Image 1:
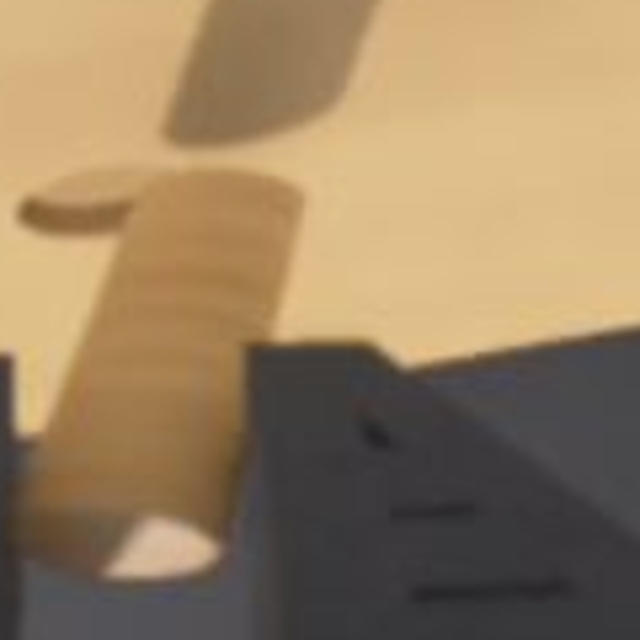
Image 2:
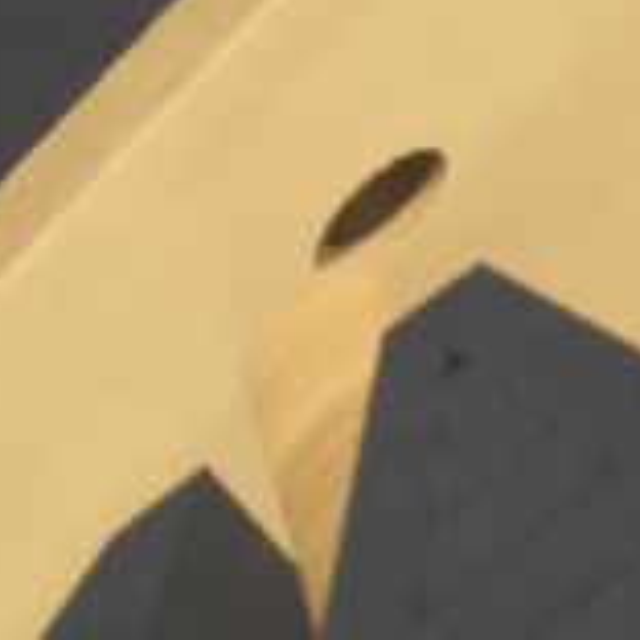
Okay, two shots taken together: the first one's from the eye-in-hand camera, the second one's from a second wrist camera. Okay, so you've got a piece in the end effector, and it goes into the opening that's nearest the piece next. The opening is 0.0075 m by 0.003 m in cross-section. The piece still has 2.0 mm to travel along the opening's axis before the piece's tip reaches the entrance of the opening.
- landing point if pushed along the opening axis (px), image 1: [220, 174]

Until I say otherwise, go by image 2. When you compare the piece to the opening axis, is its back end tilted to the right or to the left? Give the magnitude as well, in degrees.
8 deg right

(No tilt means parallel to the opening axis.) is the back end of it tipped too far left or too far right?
right

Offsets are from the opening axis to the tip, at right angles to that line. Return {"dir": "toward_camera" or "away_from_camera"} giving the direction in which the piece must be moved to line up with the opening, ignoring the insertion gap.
{"dir": "toward_camera"}
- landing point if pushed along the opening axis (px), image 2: [307, 298]

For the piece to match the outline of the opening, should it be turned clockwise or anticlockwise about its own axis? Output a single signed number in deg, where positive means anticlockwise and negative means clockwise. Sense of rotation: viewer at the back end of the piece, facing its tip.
9

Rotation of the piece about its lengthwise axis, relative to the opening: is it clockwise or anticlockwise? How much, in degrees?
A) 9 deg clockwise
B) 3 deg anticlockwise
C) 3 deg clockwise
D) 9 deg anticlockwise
A
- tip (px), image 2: [307, 320]
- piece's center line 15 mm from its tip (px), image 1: [164, 377]
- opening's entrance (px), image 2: [381, 215]
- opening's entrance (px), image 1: [107, 200]
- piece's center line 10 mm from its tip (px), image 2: [342, 411]

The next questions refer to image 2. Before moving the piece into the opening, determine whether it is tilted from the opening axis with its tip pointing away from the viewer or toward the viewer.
away

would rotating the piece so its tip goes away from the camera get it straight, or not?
no
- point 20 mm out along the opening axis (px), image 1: [106, 447]
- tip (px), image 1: [223, 194]
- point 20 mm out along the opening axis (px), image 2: [397, 465]
